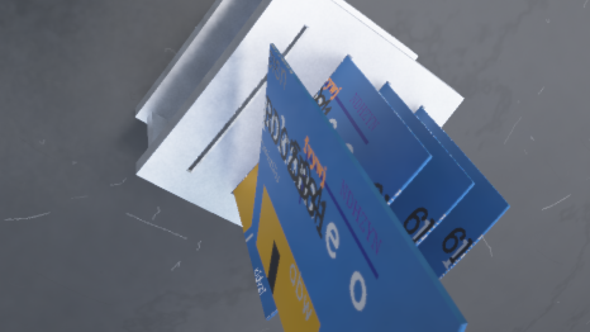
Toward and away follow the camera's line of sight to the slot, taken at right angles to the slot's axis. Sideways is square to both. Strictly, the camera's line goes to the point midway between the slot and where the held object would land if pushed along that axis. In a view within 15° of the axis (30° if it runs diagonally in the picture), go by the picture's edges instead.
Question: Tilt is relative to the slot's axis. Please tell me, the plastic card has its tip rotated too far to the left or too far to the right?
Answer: Too far to the left.
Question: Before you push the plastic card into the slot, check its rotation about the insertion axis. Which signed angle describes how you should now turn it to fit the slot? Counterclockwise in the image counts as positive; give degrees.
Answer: -34°
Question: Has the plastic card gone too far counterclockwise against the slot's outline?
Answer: Yes
